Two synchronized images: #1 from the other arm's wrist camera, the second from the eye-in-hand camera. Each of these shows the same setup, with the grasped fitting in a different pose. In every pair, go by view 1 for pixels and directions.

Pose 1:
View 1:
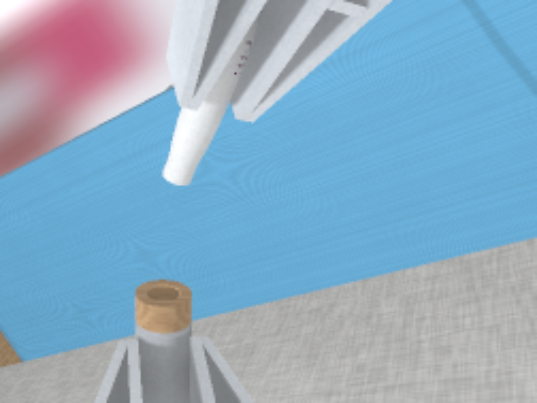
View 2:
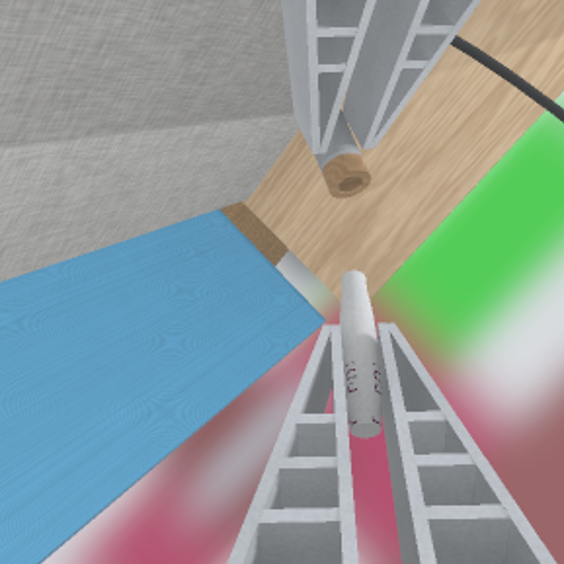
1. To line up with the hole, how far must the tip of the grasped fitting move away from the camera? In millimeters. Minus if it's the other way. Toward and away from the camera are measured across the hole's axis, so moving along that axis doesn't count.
-10.7
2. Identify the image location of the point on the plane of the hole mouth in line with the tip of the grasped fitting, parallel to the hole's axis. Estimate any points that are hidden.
(175, 269)

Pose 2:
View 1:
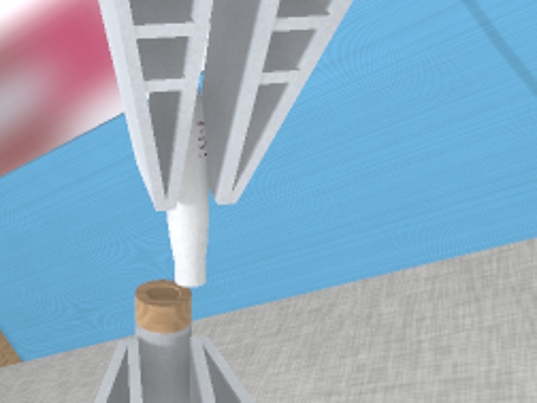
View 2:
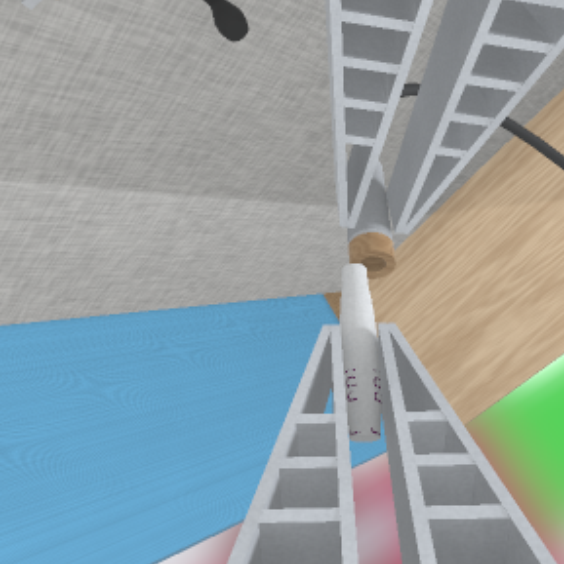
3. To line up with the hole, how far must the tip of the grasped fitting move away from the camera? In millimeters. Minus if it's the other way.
1.0
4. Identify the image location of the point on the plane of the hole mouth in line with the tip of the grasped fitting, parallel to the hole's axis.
(190, 295)
